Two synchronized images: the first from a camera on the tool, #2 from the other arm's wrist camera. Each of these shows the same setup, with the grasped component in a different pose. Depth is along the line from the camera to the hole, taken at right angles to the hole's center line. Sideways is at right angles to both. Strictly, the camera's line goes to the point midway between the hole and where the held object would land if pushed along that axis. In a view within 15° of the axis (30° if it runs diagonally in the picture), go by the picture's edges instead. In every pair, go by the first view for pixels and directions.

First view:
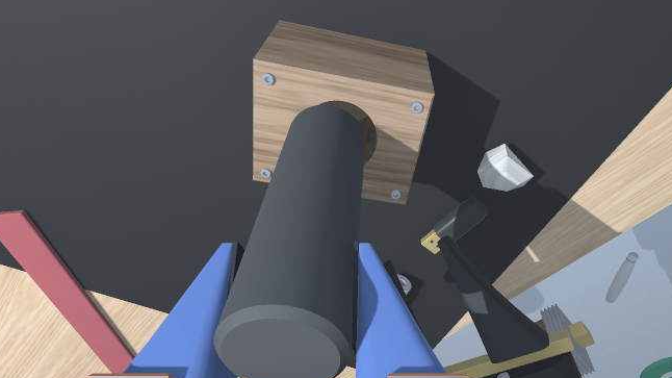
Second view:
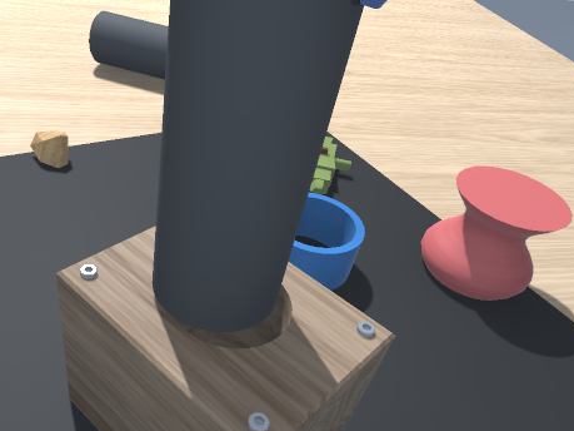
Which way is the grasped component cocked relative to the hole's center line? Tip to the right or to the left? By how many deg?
0 degrees
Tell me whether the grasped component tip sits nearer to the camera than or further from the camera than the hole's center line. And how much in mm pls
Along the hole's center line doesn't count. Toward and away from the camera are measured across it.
1.5 mm further
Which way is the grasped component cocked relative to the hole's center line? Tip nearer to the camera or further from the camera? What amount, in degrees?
0 degrees
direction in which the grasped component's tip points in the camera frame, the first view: [0.00, -0.66, 0.75]
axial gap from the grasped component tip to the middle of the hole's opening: 0.5 mm

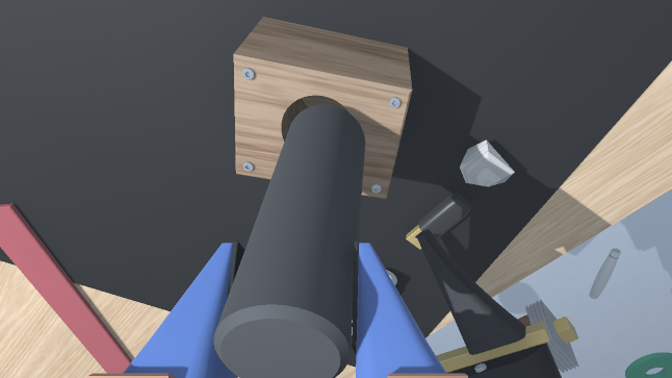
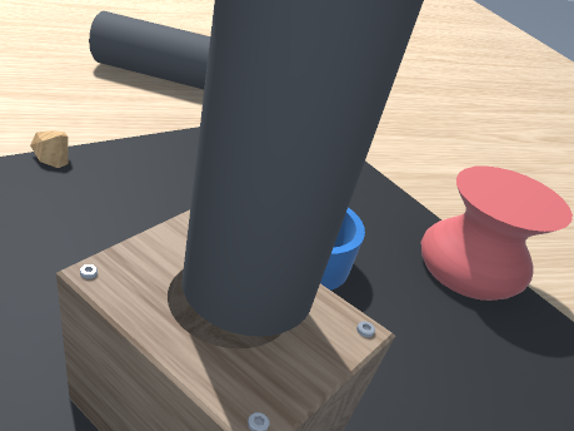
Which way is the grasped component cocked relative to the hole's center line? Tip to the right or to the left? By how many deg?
0 degrees
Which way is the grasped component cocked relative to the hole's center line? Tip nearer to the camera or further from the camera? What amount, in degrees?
0 degrees
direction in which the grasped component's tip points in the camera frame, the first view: [0.00, -0.66, 0.75]
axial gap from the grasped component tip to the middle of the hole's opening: 5.2 mm

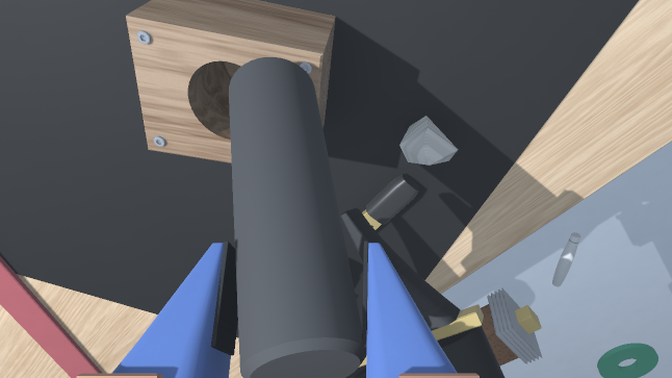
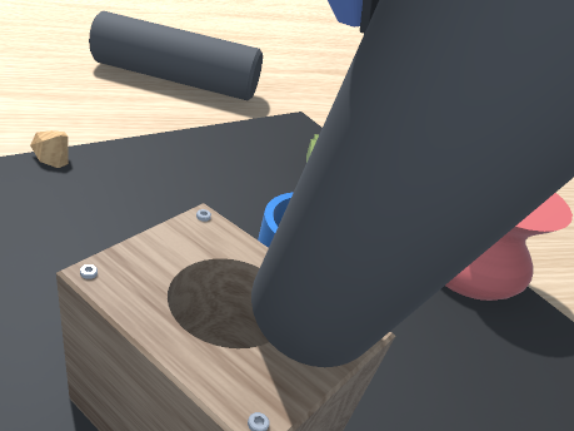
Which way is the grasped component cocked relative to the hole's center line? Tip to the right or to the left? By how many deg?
20 degrees left
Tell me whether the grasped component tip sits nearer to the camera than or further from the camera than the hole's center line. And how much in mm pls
15.7 mm nearer
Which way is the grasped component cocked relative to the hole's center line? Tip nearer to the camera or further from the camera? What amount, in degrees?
6 degrees nearer
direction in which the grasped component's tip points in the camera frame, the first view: [-0.21, -0.83, 0.52]
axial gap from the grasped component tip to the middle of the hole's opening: 5.2 mm
